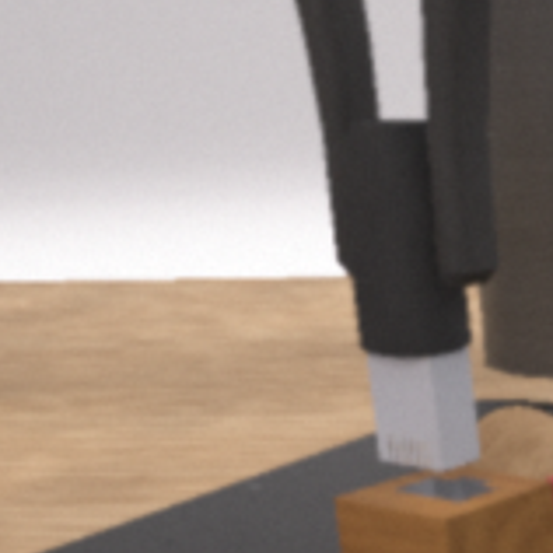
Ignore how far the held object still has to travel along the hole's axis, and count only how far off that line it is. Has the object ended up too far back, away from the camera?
Yes

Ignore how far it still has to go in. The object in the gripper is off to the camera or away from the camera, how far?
Away from the camera, 4.3 mm.

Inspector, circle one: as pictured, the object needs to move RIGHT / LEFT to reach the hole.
Right

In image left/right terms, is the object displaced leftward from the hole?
Yes
